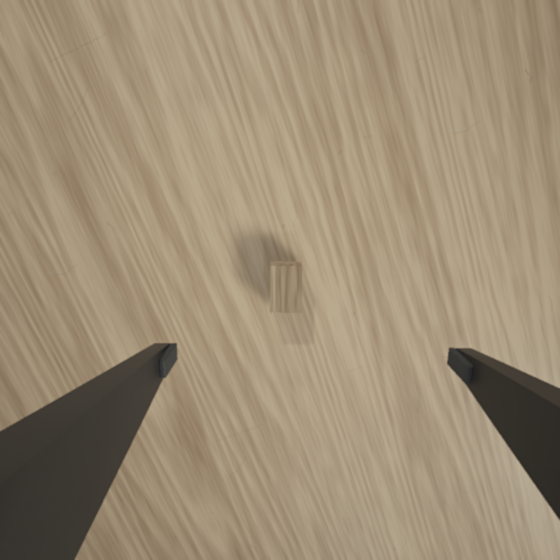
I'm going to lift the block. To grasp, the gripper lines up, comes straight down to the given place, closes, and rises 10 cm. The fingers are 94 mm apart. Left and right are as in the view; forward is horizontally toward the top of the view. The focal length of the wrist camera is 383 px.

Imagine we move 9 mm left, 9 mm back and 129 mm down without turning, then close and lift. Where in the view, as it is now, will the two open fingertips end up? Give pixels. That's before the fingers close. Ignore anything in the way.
(216, 285) and (354, 287)

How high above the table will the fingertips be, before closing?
7 mm

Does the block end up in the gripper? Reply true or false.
true
